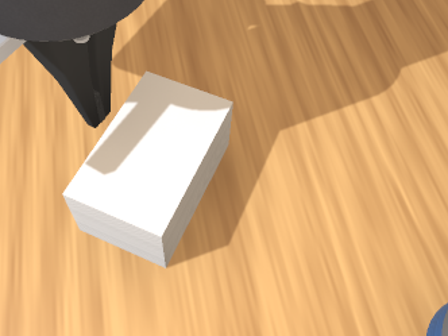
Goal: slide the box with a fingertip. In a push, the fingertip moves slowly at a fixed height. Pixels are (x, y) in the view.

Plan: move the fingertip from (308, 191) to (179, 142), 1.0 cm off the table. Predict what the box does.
It slides, and turns counterclockwise by about 25° (seen from above).
